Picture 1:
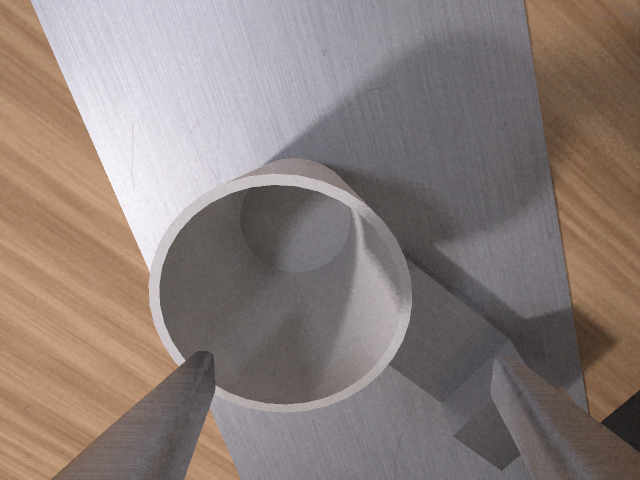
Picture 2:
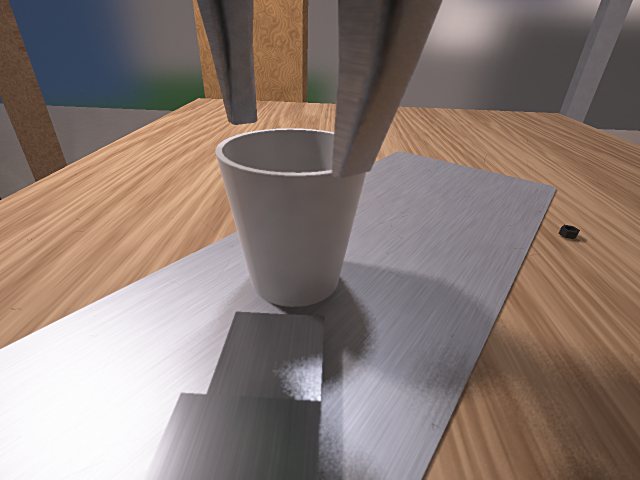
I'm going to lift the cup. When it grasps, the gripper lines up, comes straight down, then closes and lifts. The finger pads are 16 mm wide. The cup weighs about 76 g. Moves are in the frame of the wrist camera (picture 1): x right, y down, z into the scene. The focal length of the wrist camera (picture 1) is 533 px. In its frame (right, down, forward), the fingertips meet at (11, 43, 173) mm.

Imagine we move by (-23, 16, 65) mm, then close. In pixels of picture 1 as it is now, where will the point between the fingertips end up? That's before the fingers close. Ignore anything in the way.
(291, 373)

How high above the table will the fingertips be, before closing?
48 mm

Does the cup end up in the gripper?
No.
